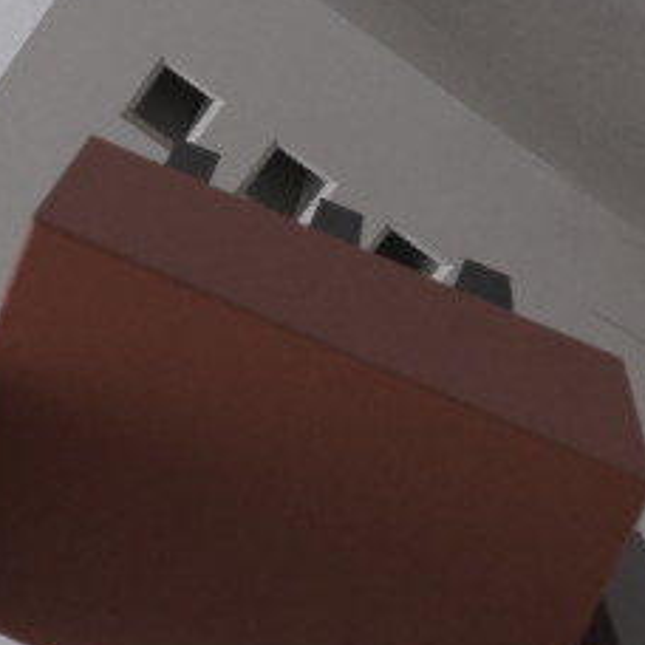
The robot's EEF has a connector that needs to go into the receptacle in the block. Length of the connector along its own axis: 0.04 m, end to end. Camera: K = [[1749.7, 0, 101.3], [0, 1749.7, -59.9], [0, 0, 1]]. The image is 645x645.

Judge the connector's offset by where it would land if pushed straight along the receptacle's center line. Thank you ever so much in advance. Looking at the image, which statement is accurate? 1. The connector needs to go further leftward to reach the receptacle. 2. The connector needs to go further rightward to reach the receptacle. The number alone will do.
1

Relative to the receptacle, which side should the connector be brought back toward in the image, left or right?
Left

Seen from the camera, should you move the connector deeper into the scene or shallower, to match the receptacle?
Deeper

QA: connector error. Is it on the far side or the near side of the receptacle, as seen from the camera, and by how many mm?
Near side, 2.3 mm

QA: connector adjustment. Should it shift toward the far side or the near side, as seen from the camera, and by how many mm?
Far side, 2.3 mm

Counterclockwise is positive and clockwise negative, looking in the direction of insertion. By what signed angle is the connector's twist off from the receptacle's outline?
+13.9°

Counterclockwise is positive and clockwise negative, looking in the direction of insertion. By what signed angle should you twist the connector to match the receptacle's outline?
-13.9°
